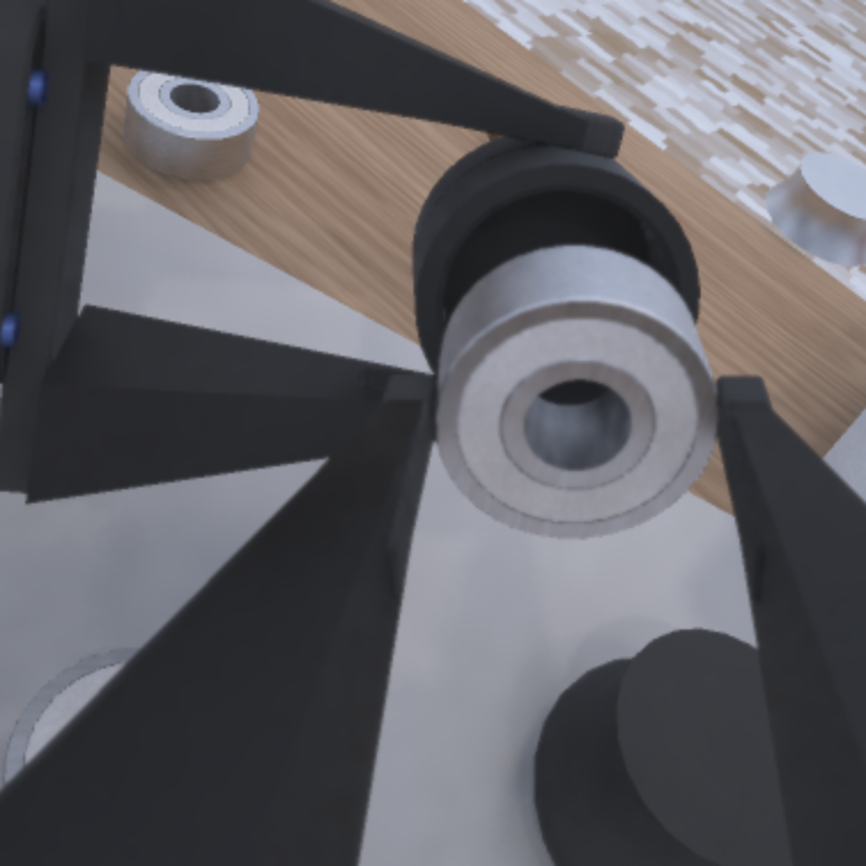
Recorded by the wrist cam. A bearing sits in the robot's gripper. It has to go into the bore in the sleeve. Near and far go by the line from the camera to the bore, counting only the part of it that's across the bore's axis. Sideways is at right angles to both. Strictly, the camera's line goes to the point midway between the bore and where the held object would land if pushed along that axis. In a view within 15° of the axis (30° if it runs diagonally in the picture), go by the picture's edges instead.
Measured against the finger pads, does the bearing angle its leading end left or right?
left
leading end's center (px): (570, 364)
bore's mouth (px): (560, 306)
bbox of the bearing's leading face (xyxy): [441, 247, 698, 469]
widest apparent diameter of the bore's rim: 233 px
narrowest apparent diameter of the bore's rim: 217 px
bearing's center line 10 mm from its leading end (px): (575, 404)
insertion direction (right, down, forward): [-0.14, -0.28, 0.95]
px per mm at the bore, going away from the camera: 6.2
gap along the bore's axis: 18.7 mm
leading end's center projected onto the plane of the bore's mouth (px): (550, 317)
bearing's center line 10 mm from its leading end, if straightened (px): (583, 394)
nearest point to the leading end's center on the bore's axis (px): (581, 351)
